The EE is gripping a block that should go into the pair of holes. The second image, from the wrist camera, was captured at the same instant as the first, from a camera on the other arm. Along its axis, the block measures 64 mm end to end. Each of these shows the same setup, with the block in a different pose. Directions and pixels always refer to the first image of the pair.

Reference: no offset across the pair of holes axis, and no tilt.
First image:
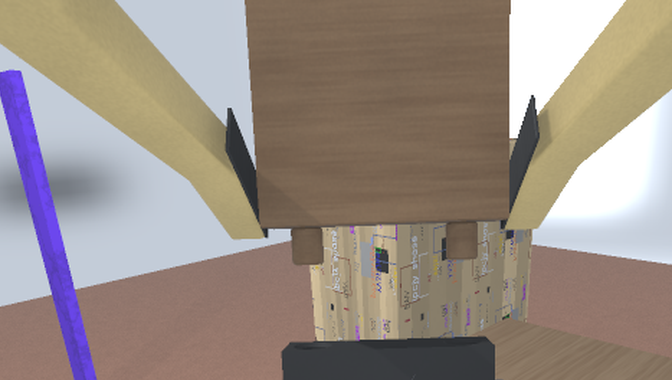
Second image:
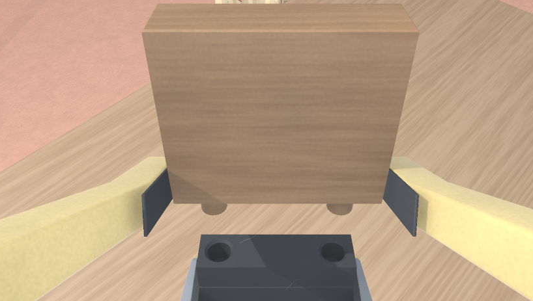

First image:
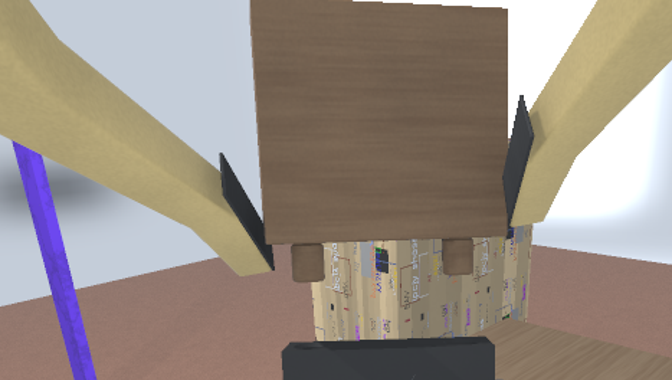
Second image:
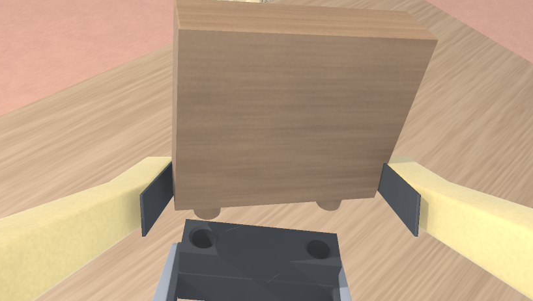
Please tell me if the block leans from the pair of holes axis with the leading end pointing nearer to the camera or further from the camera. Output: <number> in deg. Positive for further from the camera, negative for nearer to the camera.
0
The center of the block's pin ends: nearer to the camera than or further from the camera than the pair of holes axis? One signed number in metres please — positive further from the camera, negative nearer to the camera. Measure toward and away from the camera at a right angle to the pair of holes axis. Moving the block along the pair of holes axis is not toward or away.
0.0000
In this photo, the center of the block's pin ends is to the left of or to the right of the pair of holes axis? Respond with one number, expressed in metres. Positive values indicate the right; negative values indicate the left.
0.0000
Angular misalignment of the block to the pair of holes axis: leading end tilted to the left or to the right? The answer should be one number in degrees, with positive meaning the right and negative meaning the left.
0
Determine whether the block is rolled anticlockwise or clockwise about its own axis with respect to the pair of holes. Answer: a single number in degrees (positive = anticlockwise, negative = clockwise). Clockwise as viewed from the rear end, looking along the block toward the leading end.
13
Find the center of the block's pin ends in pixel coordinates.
(385, 277)
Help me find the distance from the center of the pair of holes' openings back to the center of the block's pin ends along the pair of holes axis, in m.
0.0175

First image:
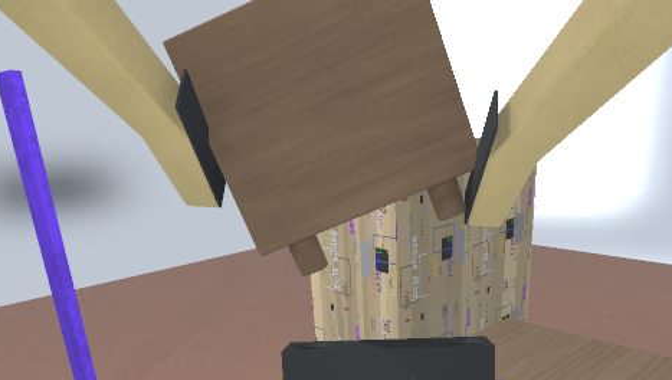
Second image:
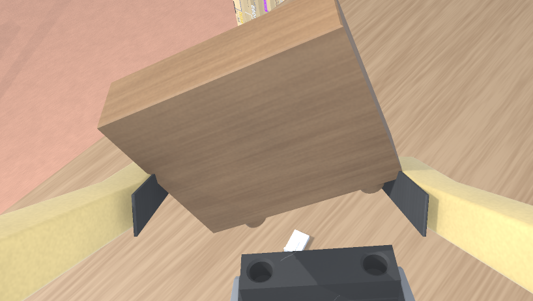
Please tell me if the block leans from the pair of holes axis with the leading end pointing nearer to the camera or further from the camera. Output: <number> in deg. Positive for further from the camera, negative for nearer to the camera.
8
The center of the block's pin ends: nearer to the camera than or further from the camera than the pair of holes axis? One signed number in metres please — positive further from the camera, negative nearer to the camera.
0.0069
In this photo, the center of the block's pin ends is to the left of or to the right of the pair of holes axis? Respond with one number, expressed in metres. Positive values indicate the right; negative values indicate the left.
-0.0004
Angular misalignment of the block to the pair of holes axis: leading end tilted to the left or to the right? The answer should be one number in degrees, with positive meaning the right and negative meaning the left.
20
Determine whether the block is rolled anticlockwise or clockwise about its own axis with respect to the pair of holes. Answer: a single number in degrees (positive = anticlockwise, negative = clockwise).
0
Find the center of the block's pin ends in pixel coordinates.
(382, 243)
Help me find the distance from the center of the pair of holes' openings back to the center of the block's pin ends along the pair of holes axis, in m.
0.0264

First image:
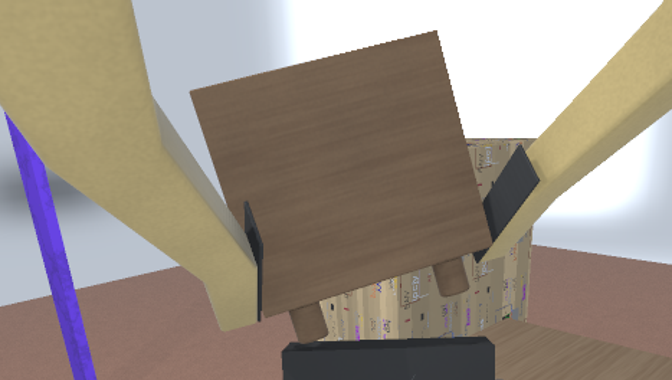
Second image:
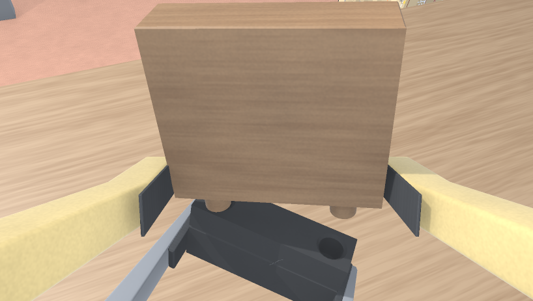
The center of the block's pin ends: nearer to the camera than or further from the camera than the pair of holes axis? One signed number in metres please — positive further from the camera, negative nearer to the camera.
0.0000
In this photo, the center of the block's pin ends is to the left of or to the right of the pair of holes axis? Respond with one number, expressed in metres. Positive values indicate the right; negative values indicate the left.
-0.0001
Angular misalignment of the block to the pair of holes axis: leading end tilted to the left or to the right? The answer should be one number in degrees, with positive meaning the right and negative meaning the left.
15
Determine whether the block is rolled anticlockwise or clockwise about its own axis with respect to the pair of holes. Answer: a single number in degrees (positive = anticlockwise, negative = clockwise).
13
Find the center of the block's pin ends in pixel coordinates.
(386, 315)
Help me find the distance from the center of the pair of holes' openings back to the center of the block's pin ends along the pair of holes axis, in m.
0.0075

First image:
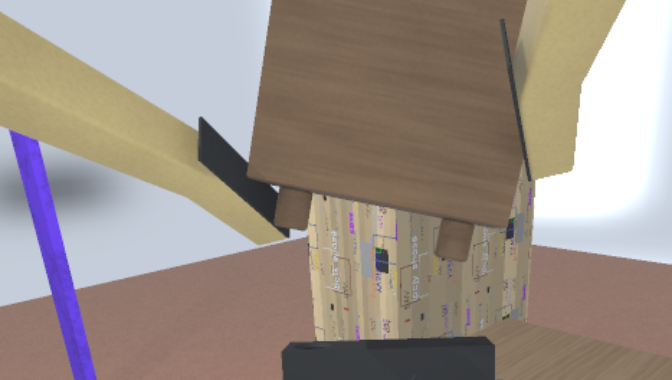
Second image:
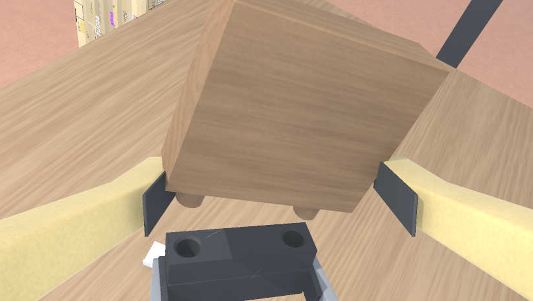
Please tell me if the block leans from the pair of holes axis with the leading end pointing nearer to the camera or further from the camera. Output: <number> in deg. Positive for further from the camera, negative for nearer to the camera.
1
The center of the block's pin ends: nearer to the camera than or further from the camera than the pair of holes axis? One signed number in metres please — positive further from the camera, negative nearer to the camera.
-0.0080
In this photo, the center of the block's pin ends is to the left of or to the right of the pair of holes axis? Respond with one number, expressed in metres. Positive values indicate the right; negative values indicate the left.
-0.0036
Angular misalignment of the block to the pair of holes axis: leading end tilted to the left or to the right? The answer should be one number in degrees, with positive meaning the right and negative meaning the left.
-13
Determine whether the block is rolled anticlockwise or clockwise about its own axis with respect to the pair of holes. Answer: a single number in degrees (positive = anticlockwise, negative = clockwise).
0
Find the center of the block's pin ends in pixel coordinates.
(370, 243)
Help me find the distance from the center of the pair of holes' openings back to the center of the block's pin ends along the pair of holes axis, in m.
0.0265

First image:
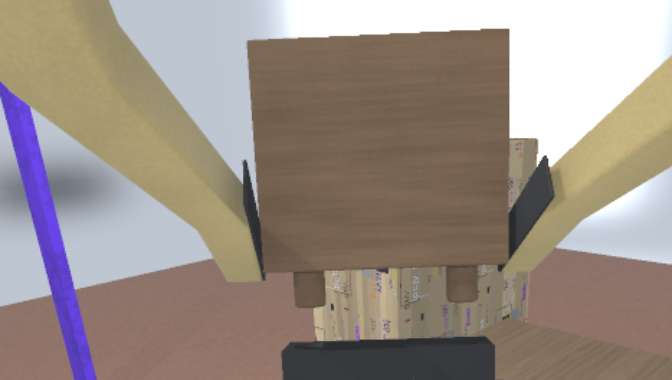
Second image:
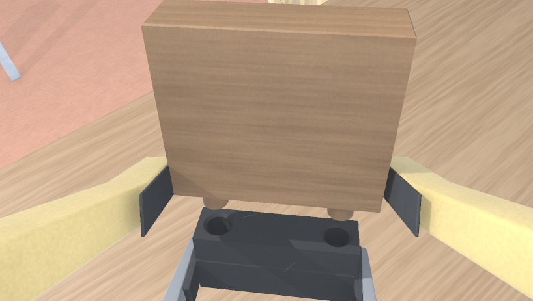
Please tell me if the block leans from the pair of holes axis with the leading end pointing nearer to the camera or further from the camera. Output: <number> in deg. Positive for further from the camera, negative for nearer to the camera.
0
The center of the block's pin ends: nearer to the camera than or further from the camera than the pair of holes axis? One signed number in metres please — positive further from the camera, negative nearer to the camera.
0.0000
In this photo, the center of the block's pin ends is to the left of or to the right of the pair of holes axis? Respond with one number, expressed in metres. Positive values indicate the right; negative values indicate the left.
0.0000
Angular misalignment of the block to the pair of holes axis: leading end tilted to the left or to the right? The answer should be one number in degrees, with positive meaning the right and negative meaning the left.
0
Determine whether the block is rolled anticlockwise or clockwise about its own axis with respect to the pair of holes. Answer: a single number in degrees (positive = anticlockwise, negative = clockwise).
0
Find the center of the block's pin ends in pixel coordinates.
(386, 303)
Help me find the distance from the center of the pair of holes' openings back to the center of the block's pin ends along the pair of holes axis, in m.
0.0107
